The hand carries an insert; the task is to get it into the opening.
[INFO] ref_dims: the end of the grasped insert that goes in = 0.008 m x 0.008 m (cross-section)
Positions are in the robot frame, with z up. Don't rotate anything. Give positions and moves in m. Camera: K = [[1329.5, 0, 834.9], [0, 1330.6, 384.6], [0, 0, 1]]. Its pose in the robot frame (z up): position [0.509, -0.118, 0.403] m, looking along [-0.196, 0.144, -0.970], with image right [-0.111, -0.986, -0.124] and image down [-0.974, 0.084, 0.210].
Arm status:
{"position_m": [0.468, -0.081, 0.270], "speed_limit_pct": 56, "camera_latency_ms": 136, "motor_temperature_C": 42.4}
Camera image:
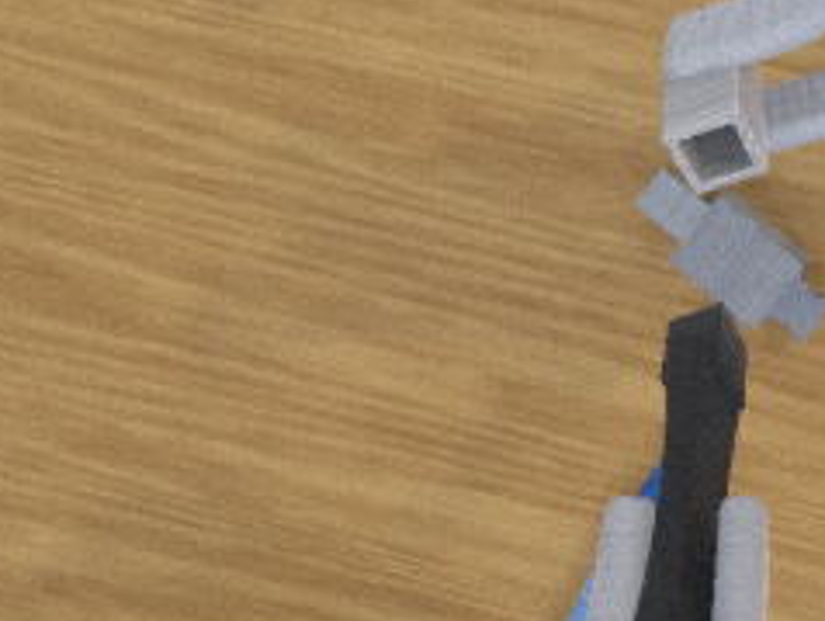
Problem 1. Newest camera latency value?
136 ms
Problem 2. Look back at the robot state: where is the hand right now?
[0.468, -0.081, 0.270]
